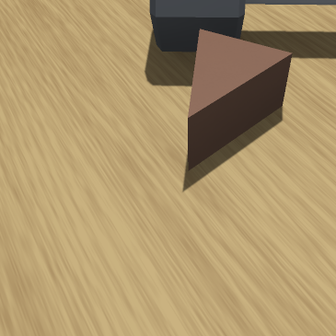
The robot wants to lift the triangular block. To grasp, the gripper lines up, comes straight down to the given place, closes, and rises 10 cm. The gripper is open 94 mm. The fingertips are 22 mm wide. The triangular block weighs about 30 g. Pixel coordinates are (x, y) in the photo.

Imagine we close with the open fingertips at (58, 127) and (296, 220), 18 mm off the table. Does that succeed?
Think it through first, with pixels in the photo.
Way in: clear.
Between the pads: nothing. They close 5 mm to the side of it.
Answer: No.
